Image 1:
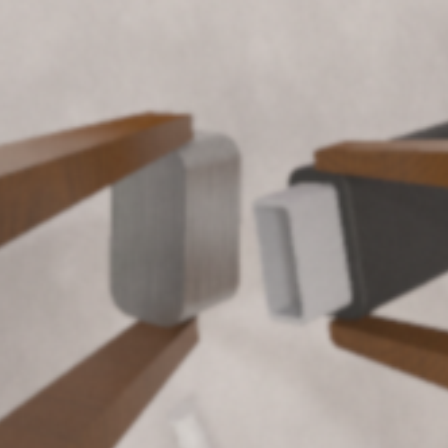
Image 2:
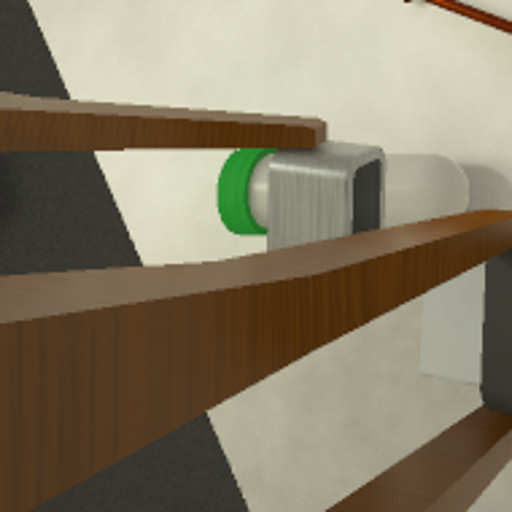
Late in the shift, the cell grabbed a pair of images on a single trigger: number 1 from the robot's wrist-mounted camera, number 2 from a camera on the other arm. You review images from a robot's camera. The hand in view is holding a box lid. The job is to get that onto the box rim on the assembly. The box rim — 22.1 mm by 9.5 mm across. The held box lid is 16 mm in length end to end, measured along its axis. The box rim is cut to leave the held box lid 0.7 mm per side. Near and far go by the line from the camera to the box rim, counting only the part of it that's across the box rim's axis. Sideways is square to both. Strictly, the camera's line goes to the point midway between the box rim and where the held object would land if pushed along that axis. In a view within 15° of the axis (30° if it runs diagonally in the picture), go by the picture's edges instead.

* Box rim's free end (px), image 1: [278, 260]
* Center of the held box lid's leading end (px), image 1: [204, 212]
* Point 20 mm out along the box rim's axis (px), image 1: [201, 292]
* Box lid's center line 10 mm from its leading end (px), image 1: [169, 223]
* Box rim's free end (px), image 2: [437, 305]
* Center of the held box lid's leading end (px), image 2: [366, 225]
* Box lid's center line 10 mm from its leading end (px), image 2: [318, 218]
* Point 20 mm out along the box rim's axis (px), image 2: [345, 291]
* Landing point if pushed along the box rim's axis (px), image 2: [442, 234]
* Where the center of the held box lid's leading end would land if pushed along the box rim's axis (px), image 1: [267, 192]
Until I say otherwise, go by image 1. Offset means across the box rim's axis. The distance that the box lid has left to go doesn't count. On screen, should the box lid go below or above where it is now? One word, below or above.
below
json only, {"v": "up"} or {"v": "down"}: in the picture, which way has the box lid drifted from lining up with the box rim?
{"v": "up"}
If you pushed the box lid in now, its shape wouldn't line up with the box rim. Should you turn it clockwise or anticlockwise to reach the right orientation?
Turn it anticlockwise.
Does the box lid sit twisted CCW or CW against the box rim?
It sits twisted 9° CW.
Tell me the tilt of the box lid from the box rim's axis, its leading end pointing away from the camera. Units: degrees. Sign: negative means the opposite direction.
10
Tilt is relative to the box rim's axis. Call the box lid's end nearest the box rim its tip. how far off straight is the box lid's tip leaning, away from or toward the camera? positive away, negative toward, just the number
+10°
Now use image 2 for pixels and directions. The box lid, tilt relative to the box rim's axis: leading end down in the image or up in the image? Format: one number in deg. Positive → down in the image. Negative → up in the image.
1
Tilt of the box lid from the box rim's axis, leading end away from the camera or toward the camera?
Away
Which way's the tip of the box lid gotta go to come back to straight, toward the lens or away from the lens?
Toward
